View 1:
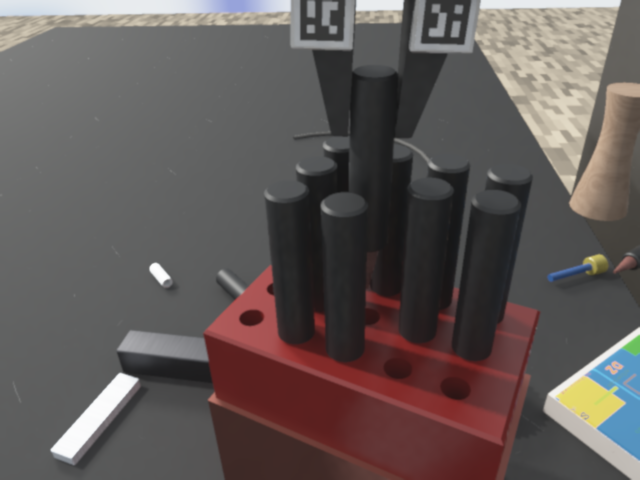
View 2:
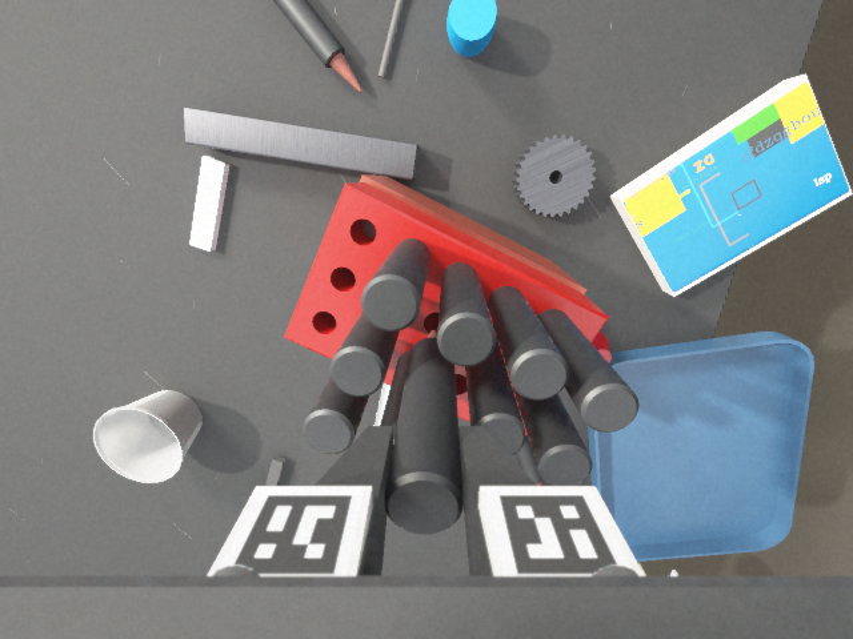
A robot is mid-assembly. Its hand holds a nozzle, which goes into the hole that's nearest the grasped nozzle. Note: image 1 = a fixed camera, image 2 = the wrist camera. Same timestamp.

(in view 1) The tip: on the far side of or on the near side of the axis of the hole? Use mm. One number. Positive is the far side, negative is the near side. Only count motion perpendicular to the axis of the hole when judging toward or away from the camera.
1.5
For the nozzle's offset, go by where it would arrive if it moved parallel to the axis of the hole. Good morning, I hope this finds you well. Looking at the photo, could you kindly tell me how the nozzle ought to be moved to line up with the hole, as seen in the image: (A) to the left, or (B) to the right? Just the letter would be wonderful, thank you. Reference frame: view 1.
B
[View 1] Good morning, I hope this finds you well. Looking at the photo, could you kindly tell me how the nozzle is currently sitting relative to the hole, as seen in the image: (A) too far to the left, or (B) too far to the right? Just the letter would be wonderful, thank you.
A
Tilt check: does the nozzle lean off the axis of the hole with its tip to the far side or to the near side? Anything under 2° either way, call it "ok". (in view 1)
ok
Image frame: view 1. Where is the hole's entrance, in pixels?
(367, 316)
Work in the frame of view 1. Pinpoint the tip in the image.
(366, 287)
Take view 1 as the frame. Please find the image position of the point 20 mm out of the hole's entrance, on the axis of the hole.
(368, 276)
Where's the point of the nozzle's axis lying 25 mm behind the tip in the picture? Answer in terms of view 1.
(368, 233)
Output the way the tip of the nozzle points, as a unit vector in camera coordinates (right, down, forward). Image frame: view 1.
[0.02, 0.83, 0.56]
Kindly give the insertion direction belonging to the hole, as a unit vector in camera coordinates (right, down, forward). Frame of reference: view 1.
[0.03, 0.84, 0.55]
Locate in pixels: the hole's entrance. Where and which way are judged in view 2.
(435, 324)
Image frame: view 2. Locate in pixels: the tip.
(433, 332)
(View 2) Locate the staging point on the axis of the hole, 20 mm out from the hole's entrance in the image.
(434, 342)
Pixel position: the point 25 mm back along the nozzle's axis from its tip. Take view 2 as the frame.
(431, 361)
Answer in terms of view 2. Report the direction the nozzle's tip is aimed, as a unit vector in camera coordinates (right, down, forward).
[0.04, -0.34, 0.94]
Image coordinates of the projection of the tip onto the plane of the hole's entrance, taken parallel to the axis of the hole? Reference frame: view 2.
(434, 320)
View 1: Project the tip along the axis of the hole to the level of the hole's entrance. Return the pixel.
(365, 313)
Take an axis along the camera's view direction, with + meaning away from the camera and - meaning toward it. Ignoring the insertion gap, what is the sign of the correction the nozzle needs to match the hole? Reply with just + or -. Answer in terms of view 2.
+
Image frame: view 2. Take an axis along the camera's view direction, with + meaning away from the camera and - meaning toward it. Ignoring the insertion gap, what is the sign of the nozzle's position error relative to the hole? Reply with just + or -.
-
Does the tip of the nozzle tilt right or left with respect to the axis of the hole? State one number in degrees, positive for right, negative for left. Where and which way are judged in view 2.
-1
